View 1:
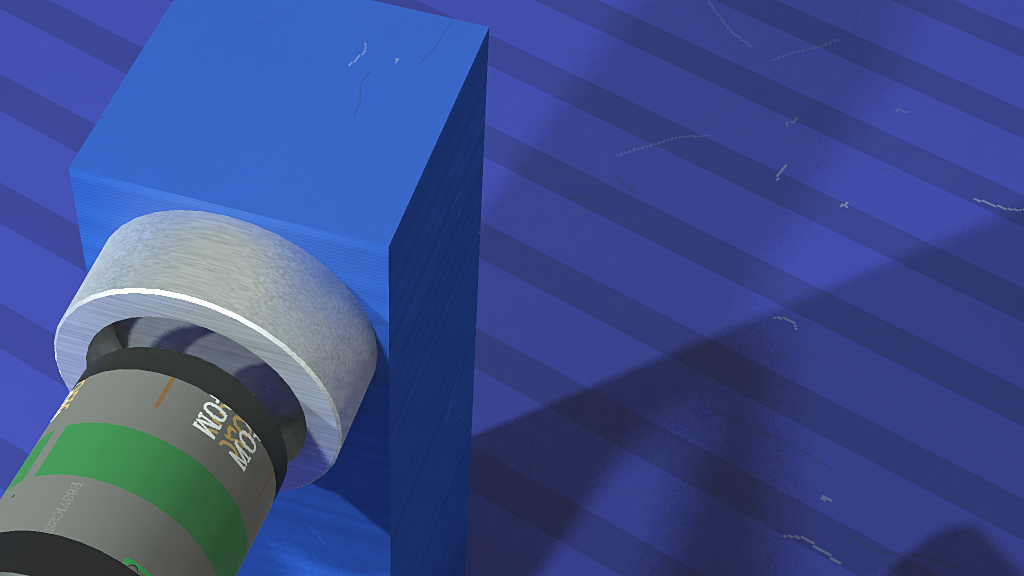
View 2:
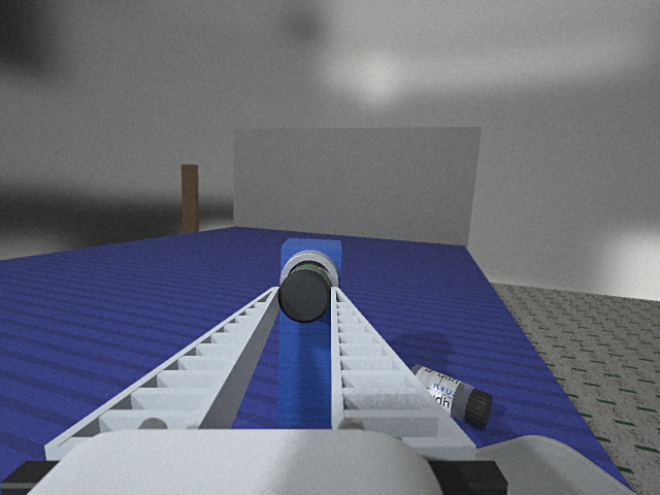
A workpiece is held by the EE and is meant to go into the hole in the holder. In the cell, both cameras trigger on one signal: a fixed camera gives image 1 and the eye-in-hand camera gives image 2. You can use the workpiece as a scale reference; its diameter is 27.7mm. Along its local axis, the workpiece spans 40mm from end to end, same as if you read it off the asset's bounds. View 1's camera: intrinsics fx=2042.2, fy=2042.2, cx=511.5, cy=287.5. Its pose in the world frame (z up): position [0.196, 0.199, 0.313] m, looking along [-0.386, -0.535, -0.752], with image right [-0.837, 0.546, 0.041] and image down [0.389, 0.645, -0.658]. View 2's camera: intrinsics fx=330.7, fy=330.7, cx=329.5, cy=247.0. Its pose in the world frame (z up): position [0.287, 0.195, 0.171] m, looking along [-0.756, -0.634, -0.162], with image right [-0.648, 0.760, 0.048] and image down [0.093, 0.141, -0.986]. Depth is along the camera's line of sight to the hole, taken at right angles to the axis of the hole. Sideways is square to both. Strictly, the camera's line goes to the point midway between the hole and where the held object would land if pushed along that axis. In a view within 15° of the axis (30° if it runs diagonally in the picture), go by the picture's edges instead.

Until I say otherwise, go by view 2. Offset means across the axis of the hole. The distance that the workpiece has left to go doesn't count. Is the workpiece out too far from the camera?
Yes

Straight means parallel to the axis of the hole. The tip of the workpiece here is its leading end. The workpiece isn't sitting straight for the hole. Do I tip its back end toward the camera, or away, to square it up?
Away

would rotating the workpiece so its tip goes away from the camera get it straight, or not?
no

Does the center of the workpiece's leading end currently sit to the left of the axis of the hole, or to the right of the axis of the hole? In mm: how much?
right, 0.2 mm

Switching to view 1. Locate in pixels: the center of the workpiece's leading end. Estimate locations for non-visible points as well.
[187, 421]

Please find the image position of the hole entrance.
[195, 397]

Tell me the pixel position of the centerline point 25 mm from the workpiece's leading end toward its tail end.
[100, 571]

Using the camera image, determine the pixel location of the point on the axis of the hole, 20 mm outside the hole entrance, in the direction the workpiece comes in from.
[130, 525]

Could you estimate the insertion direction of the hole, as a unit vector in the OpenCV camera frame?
[0.28, -0.71, 0.64]

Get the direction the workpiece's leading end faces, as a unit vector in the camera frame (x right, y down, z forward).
[0.28, -0.63, 0.72]

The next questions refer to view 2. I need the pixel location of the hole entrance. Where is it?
[309, 282]

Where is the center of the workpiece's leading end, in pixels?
[308, 285]

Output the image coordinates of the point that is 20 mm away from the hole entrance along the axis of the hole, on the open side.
[307, 291]

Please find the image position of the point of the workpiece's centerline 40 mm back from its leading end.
[304, 297]

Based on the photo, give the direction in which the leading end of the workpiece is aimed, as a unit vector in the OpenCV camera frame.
[0.00, -0.05, 1.00]

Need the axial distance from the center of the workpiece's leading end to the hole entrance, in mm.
3.0 mm

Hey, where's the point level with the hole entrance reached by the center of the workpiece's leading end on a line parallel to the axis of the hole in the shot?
[309, 283]

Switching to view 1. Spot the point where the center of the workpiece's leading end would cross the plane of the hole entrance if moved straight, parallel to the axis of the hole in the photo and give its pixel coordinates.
[196, 403]

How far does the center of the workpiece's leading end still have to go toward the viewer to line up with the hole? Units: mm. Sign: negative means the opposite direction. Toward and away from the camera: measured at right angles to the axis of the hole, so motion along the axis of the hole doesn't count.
1.0

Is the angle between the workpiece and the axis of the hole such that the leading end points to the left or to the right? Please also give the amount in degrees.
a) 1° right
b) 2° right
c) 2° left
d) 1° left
b

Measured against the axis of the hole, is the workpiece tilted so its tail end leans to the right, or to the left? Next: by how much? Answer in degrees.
left, 2°
